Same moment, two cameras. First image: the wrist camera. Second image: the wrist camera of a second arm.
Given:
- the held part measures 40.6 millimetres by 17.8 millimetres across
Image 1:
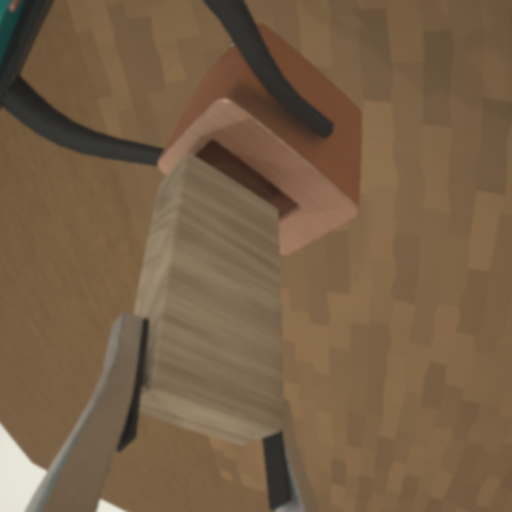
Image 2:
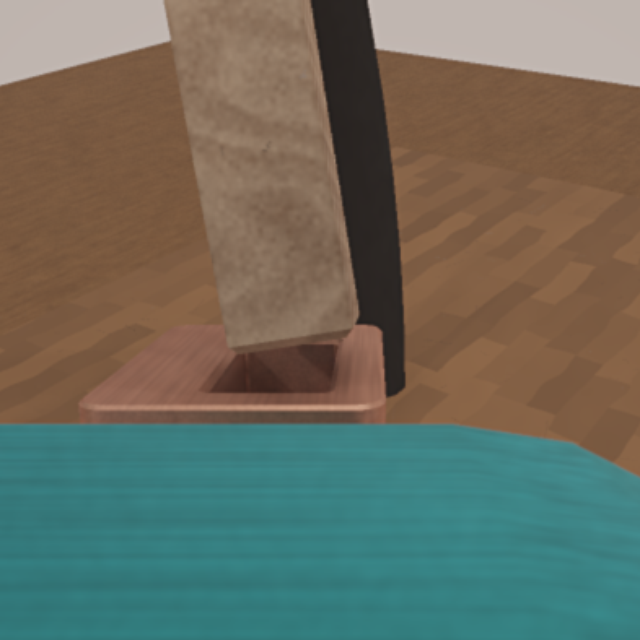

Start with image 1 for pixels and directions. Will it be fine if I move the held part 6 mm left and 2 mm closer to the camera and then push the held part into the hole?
Not yet. That move goes the wrong way. Tilt the held part's tail end 9° left and 5° farther from the camera, pivoting on its leading end. Move the held part 6 mm right and 2 mm closer to the camera. Then guide it straight in.
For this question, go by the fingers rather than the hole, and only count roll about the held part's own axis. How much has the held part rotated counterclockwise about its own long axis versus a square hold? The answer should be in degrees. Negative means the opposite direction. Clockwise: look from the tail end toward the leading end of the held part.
0
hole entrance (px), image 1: [241, 186]
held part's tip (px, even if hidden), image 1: [220, 194]
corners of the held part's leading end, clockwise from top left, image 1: [188, 153], [274, 208], [247, 230], [163, 181]
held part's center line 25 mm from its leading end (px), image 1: [216, 244]
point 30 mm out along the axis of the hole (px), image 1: [222, 247]
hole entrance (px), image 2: [280, 361]
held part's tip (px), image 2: [303, 336]
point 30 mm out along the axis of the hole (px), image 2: [274, 177]
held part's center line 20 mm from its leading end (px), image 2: [282, 210]
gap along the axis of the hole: 5 mm
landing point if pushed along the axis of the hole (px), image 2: [304, 368]
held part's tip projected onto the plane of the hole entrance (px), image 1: [223, 184]
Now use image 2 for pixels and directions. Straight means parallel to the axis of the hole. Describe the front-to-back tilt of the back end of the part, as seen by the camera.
Leaning away from the camera
